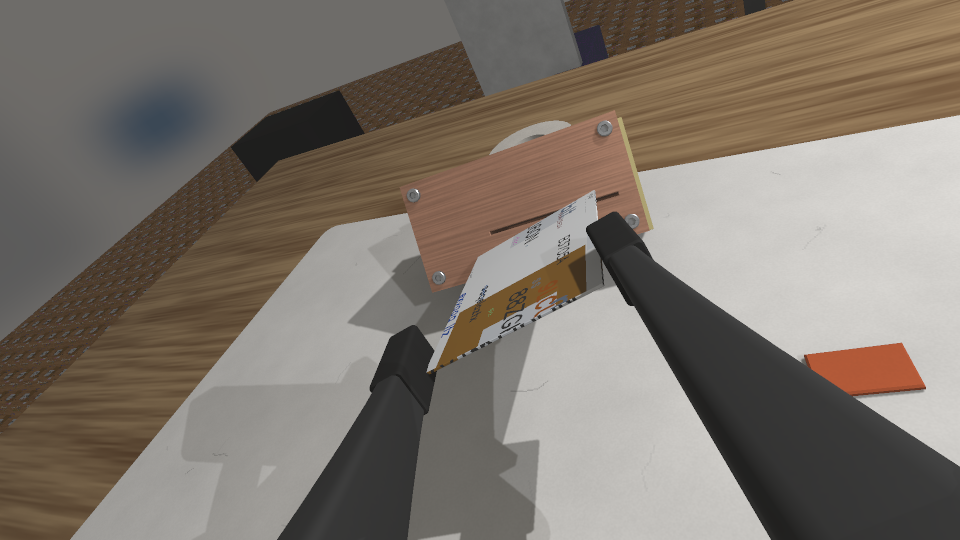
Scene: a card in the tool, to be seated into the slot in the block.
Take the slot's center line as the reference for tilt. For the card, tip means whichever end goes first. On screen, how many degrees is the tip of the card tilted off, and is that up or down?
15.5°, up
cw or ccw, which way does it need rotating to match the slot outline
cw
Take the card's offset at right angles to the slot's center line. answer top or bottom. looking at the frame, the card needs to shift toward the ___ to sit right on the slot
top
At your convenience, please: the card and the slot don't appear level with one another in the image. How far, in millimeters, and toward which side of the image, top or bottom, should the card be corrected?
Toward the top, 4.3 mm
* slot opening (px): [551, 214]
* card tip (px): [534, 225]
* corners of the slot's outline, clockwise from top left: [491, 231], [615, 192], [616, 196], [492, 234]
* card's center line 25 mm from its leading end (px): [528, 247]
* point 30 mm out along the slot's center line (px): [538, 216]
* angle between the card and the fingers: 8.6°
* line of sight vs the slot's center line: 8.9°
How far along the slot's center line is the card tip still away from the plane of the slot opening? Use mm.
Hard to tell from nearly end-on: probably 0 to 17 mm. A look from the side would settle it.
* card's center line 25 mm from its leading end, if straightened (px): [521, 229]
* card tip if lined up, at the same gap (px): [548, 214]
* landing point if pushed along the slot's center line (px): [538, 224]
